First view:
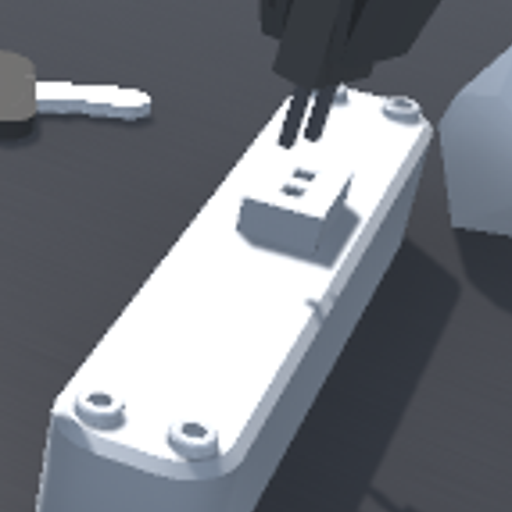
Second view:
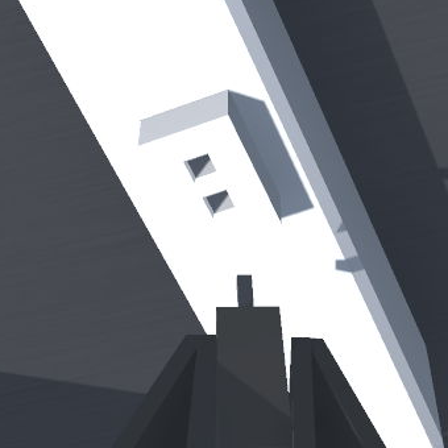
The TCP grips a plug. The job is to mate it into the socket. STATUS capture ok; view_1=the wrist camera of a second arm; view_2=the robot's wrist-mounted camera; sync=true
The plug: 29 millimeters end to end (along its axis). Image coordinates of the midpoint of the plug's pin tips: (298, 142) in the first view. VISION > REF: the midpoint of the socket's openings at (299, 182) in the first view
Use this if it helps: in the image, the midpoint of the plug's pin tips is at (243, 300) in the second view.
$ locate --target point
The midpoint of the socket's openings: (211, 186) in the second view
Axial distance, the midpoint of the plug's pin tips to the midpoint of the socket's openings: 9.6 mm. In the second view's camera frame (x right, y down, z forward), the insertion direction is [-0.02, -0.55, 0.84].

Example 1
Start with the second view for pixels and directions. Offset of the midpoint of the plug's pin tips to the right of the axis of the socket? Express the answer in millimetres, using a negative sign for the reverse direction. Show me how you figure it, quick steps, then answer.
Leading end at (243, 300), socket at (211, 186)
Gap along the axis ≈ 9.6 mm
Pushed straight in, it lands at (243, 244)
Its miss has a component of 32.5 px right
Scale that way ≈ 9.22 px/mm
Offset = 32.5 / 9.22 = 3.5 mm
Answer: 3.5

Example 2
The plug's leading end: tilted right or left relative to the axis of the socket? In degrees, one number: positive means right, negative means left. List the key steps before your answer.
Leading end at (243, 300)
20 mm back along its center line: (251, 428)
If it were straight, that would be at (244, 444)
The difference has a component of 6.4 px right
At about 11.0 px/mm, that's 6.4 / 11.0 = 0.6 mm
Its back end leans asin(0.6 / 20) = 2° that way, so its leading end points left
Answer: -2

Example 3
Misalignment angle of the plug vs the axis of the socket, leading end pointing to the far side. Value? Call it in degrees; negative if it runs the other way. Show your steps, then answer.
Leading end at (243, 300)
20 mm back along its center line: (251, 428)
If it were straight, that would be at (244, 444)
The difference has a component of 15.2 px to the near side
At about 7.82 px/mm, that's 15.2 / 7.82 = 1.9 mm
Its back end leans asin(1.9 / 20) = 5° that way, so its leading end points to the far side
Answer: 5

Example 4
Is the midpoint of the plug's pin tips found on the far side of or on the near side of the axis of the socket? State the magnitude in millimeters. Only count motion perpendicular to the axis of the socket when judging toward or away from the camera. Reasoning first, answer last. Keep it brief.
The second view: leading end at (243, 300), socket at (211, 186)
The first view: leading end at (298, 142), socket at (299, 182)
Let g be the gap along the axis, d the offset away from the second view's camera, and s the offset to the right in the second view
s ≈ 3.5 mm
In the second view it looks 11.9 mm out along the axis: 0.58 g + 0.81 d - 0.02 s = 11.9
In the first view it looks 4.7 mm out along the axis: 0.89 g - 0.38 d - 0.24 s = 4.7
Solving: g = 9.6 mm, d = 7.9 mm
Answer: 7.9 mm to the far side

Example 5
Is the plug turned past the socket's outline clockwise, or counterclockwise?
clockwise
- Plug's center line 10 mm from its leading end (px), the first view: (323, 65)
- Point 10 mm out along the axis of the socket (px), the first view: (316, 111)
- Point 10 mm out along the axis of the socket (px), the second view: (209, 243)
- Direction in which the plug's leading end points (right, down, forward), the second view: [-0.05, -0.46, 0.89]
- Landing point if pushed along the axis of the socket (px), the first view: (281, 210)
